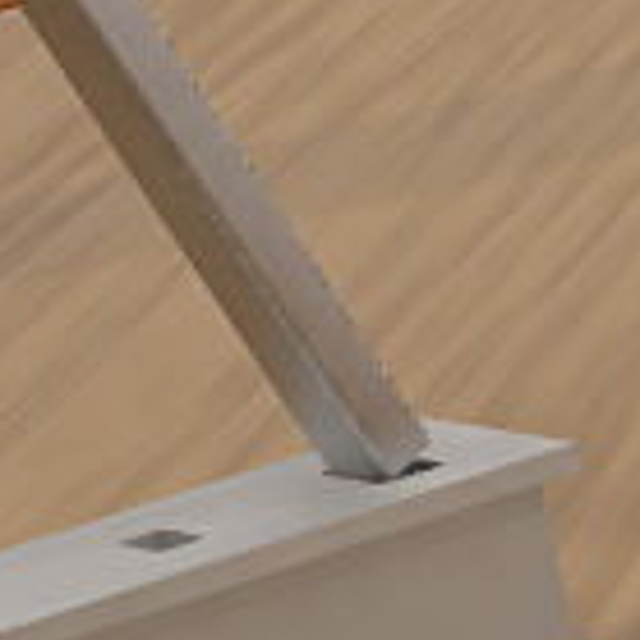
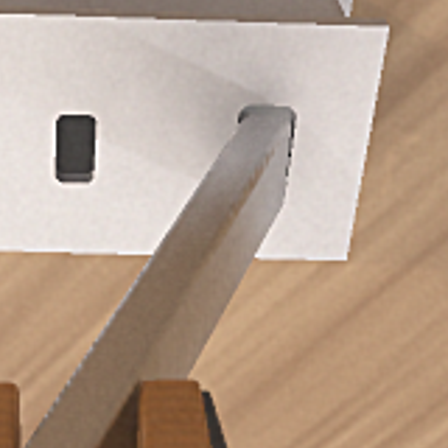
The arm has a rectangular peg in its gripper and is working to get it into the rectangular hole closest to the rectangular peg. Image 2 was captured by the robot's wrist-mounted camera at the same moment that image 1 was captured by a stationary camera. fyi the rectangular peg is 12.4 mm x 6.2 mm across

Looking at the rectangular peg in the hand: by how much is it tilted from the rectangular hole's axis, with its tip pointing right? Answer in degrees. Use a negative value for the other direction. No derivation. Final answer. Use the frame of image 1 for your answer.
18

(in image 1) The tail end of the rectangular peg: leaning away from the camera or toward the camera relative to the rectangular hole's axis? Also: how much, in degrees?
toward, 12 deg

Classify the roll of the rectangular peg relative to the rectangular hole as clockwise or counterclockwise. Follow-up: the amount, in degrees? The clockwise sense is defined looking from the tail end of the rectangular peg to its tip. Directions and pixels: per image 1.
counterclockwise, 3 deg

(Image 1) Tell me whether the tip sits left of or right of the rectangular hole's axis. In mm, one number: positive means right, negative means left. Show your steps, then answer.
Tip at (379, 454), rectangular hole at (381, 468)
Gap along the axis ≈ 1.4 mm
Pushed straight in, it lands at (382, 468)
Its miss has a component of 1.1 px right
Scale that way ≈ 10.54 px/mm
Offset = 1.1 / 10.54 = 0.1 mm
=> 0.1
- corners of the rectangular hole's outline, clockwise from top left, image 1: (316, 473), (381, 452), (447, 463), (381, 485)
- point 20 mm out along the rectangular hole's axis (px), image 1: (335, 271)
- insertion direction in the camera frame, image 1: [0.17, 0.96, 0.23]
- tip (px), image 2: (263, 161)
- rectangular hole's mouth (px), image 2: (262, 155)
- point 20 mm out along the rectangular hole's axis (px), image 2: (281, 232)
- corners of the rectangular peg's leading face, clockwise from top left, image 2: (243, 112), (292, 119), (283, 209), (237, 201)
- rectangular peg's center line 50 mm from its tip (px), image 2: (128, 385)
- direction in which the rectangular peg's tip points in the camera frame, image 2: [0.37, -0.60, 0.71]
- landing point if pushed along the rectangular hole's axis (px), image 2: (262, 156)

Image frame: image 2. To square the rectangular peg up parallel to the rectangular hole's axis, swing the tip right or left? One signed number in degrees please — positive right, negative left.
-21
